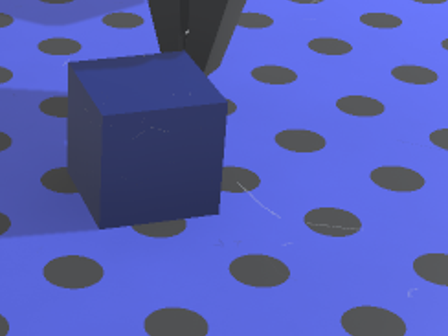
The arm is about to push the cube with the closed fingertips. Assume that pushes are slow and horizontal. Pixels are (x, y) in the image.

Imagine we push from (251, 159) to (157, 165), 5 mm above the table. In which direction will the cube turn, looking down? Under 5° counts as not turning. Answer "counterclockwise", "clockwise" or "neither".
counterclockwise
